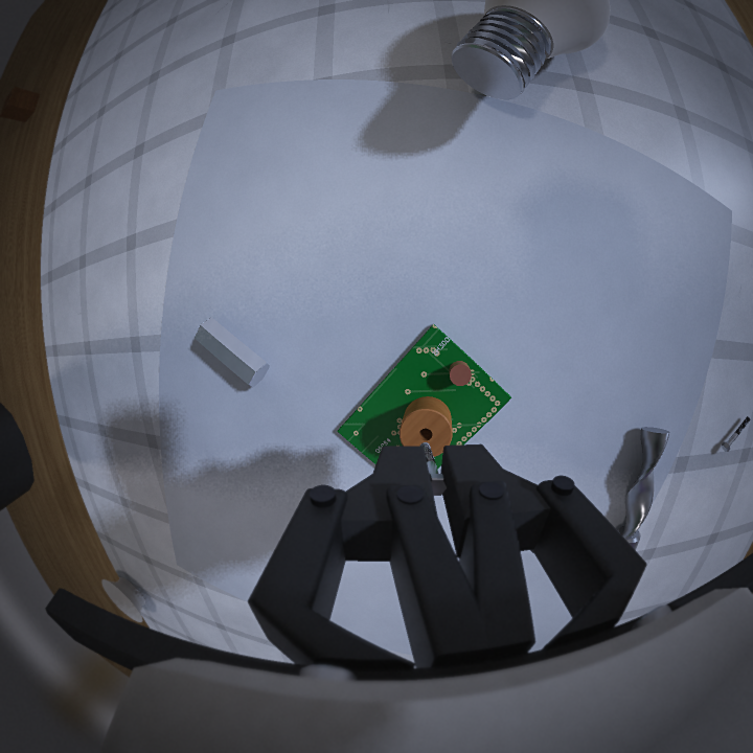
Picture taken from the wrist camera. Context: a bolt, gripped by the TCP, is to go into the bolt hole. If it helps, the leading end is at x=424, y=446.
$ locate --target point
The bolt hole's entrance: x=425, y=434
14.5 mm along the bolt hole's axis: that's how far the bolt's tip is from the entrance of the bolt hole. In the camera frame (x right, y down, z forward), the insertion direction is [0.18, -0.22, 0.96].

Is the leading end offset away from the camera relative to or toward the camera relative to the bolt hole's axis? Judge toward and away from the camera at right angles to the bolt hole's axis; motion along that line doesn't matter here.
toward

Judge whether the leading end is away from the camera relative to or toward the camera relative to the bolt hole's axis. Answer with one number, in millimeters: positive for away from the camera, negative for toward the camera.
-2.3
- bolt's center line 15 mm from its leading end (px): x=432, y=473
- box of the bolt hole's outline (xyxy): [419, 428, 432, 440]
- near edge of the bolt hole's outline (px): x=426, y=428
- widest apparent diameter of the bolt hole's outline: 13 px
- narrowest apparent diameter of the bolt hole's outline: 12 px
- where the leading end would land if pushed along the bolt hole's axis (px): x=427, y=428
